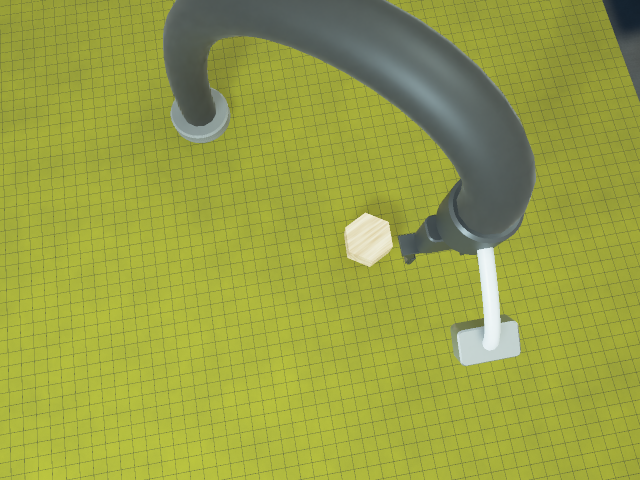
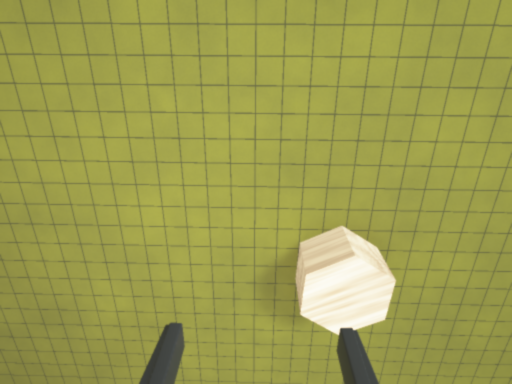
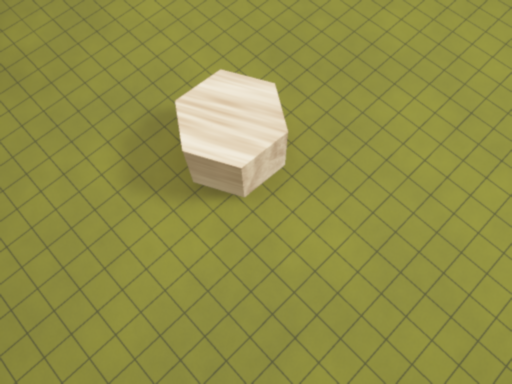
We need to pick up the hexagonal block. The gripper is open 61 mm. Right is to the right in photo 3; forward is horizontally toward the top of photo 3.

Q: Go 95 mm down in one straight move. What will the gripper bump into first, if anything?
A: Nothing
